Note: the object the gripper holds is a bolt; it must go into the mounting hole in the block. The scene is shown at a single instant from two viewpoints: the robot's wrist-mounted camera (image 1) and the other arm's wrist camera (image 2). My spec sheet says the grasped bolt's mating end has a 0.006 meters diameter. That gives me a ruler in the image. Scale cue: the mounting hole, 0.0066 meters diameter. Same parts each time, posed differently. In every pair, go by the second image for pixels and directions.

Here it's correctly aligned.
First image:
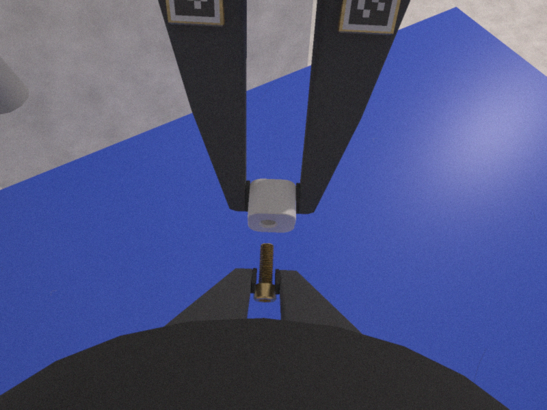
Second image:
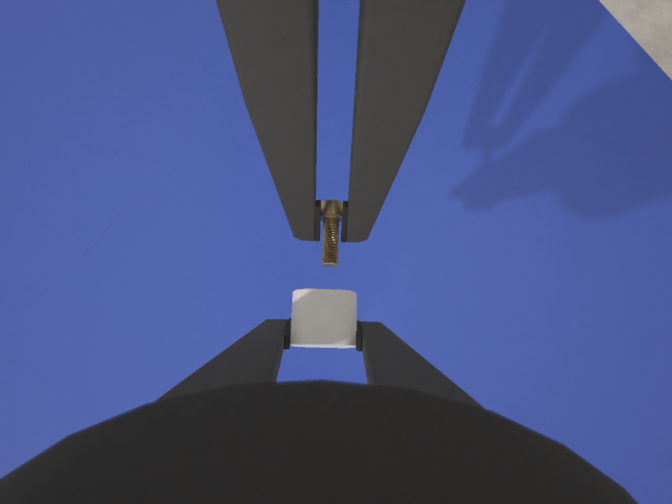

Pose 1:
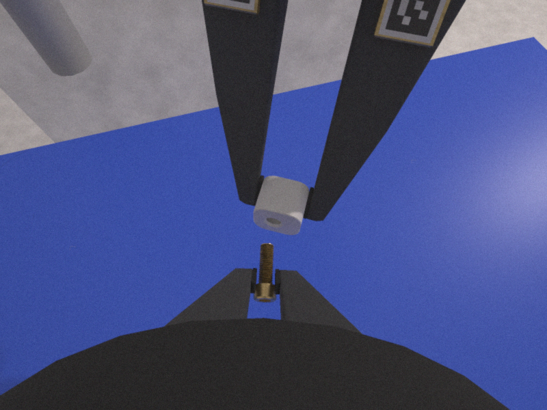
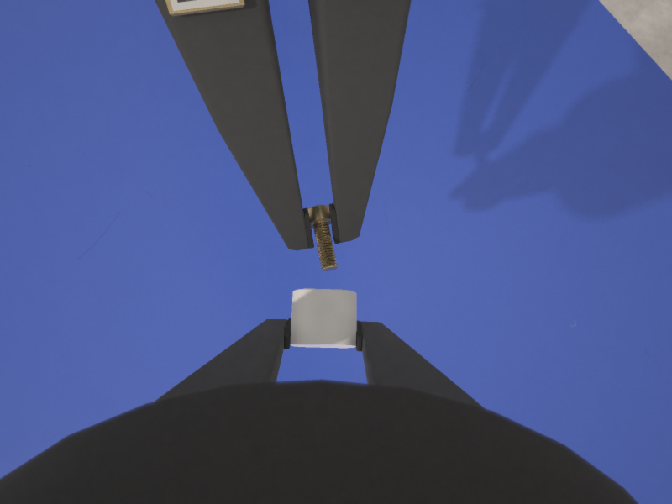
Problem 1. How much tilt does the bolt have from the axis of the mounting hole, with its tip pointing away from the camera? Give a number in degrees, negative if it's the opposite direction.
0
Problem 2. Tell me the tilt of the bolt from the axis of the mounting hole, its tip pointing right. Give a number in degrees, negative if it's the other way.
13
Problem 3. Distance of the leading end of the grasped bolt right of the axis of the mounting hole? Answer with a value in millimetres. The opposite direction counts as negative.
0.0
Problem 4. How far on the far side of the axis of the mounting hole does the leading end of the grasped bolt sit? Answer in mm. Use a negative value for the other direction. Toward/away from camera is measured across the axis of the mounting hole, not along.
3.0
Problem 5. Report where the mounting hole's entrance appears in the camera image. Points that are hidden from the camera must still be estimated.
(329, 294)

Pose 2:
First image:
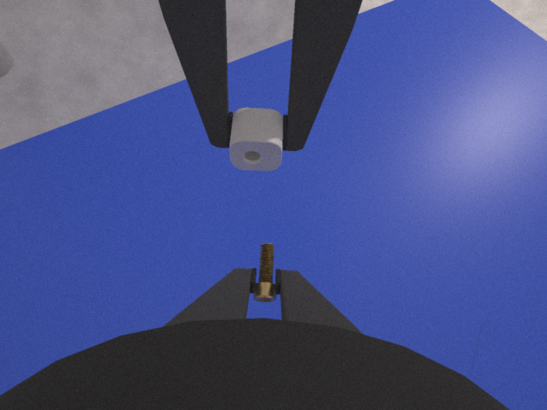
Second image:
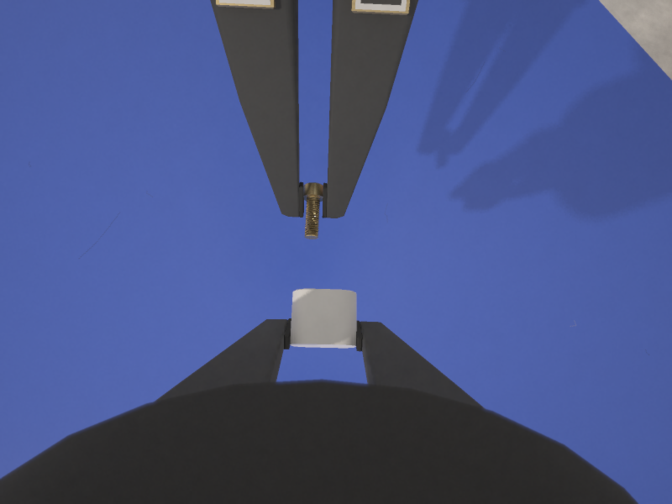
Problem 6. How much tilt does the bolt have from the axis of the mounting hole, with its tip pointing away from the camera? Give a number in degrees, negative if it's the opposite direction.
2
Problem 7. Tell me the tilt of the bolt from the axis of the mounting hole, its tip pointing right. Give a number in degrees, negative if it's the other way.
0
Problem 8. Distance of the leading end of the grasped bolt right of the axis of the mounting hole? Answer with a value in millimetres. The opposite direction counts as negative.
-7.4
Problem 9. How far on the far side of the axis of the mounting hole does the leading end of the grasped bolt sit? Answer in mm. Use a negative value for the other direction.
24.3
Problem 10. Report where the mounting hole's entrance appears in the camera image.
(329, 294)
